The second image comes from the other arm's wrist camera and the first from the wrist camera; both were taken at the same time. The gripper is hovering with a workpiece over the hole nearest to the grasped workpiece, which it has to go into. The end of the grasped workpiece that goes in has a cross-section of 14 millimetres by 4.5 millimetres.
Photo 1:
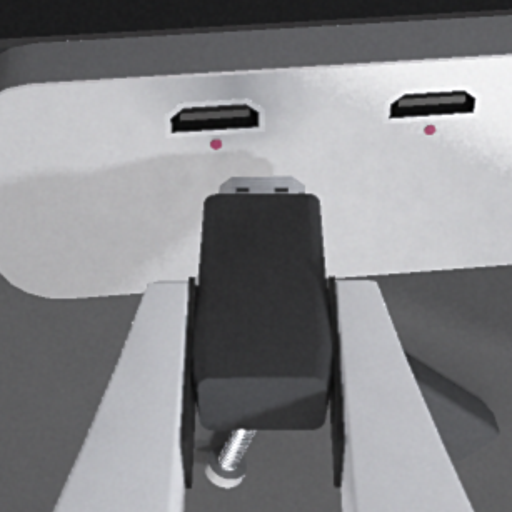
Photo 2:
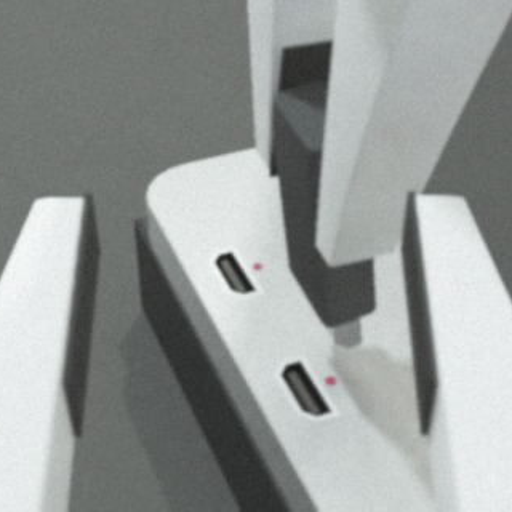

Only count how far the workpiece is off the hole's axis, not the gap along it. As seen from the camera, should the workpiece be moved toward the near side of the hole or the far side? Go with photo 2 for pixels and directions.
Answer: near
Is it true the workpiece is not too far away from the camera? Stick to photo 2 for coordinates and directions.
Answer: No
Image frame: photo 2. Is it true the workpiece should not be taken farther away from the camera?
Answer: Yes
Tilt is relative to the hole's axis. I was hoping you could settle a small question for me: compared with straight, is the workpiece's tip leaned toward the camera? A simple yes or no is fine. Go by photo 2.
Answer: No
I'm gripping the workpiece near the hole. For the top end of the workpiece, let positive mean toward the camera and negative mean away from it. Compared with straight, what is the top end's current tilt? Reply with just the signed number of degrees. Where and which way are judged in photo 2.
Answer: 8.5
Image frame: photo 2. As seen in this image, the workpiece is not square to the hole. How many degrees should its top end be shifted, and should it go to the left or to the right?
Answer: 4.1 degrees, to the right
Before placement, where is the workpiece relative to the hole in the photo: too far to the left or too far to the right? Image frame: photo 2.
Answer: It's too far to the right.
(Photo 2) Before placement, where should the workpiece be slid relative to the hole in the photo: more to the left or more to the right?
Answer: It should be slid more to the left.
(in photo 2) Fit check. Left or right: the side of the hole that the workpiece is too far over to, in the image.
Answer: Right
